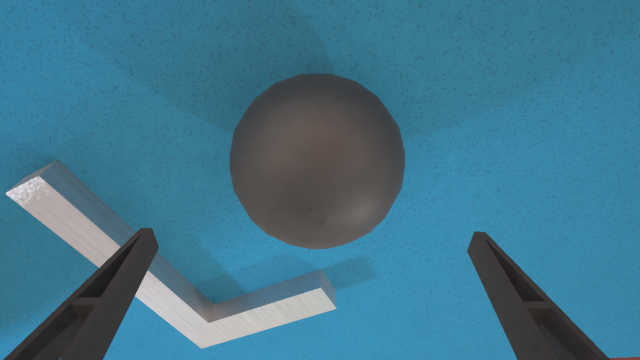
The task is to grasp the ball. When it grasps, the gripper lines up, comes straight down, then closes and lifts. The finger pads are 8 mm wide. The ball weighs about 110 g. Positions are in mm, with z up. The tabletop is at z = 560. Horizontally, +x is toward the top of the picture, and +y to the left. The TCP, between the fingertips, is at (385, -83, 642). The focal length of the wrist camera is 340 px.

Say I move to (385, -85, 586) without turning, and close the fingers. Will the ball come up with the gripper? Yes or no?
Yes

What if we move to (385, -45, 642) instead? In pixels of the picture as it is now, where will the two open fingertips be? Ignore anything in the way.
(27, 238) and (344, 241)

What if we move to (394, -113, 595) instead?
(270, 137) and (506, 141)

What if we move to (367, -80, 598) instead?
(199, 194) and (416, 197)

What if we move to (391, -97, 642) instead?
(197, 222) and (522, 226)
